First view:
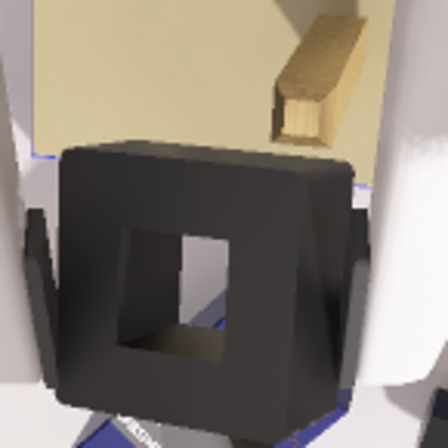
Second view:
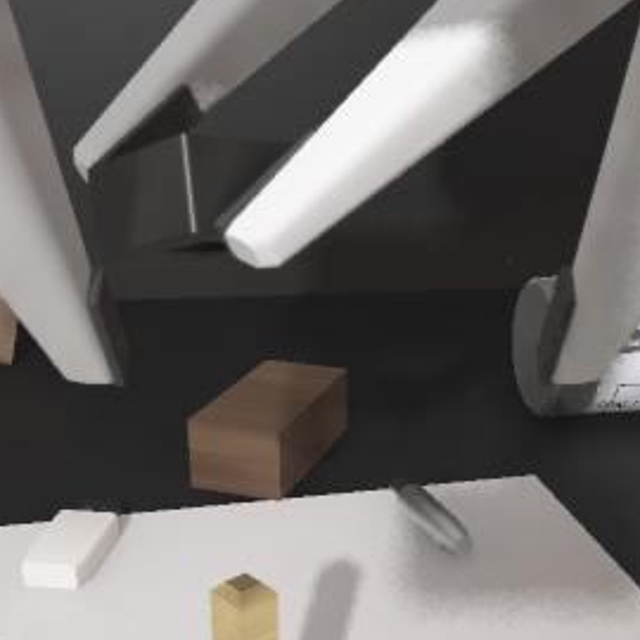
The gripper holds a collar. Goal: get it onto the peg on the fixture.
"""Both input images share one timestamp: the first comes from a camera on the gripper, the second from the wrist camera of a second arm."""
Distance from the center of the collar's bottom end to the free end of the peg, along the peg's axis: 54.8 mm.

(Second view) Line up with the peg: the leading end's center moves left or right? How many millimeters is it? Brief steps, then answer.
Leading end at [212, 247], peg at [243, 582]
Gap along the axis ≈ 54.8 mm
Pushed straight on, it lands at [228, 588]
Its miss has a component of 15.4 px left
Scale that way ≈ 6.28 px/mm
Offset = 15.4 / 6.28 = 2.5 mm
So: Right, 2.5 mm

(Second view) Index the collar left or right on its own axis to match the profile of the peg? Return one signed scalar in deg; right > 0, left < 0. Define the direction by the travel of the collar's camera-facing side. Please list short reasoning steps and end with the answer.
Across its leading end, its midline runs from [140, 247] to [275, 247]
Matched to the peg, that would run from [138, 248] to [278, 247]
So it's rolled about 3° right
So: -3

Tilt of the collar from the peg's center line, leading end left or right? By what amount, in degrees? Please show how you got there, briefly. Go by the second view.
Leading end at [212, 247]
10 mm back along its center line: [204, 174]
If it were straight, that would be at [208, 174]
The difference has a component of 4.6 px left
At about 7.38 px/mm, that's 4.6 / 7.38 = 0.6 mm
Its back end leans asin(0.6 / 10) = 3° that way, so its leading end points right
So: Right, 3 degrees

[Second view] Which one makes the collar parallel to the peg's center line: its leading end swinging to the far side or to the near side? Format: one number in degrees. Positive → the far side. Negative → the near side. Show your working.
If it were straight, the collar would be seen about 78° from end-on
It's seen about 96° from end-on
Its back end leans 96 - 78 = 18° to the far side, so its leading end points to the near side
So: 18

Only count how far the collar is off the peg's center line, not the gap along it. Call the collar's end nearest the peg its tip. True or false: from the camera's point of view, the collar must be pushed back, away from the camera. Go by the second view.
True

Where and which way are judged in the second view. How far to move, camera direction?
1.5 mm away from the camera.

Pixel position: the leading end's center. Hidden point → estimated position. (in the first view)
[231, 275]

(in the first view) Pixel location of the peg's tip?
[301, 118]

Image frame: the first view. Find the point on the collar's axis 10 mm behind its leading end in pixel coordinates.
[183, 290]

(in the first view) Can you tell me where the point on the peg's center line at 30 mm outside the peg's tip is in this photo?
[270, 178]

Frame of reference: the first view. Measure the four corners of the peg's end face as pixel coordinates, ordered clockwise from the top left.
[285, 99], [319, 102], [317, 137], [283, 133]

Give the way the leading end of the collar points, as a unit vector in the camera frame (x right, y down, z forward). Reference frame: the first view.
[0.44, -0.23, 0.87]

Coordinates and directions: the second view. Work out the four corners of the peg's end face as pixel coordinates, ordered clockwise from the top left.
[224, 581], [245, 572], [262, 582], [240, 592]

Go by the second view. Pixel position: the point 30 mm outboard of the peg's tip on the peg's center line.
[236, 408]

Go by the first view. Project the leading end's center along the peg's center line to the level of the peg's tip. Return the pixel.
[298, 140]
